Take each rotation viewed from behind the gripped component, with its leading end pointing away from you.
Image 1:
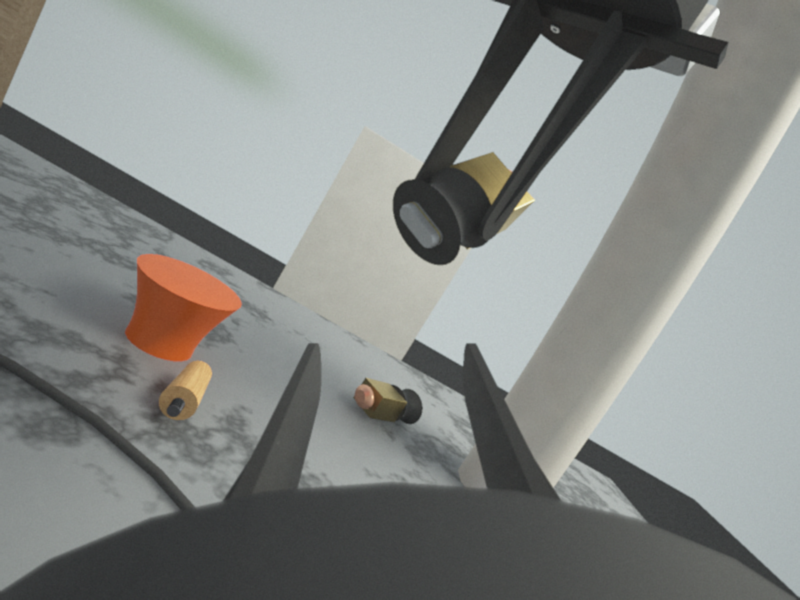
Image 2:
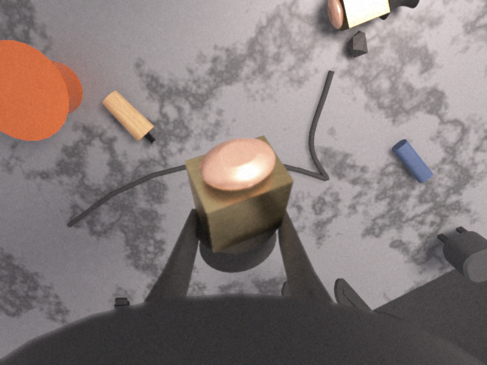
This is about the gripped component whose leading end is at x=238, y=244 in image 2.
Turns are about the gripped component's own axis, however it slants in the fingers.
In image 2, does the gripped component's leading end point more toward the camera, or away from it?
Away
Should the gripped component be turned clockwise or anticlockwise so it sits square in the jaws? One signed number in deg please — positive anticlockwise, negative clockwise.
-23
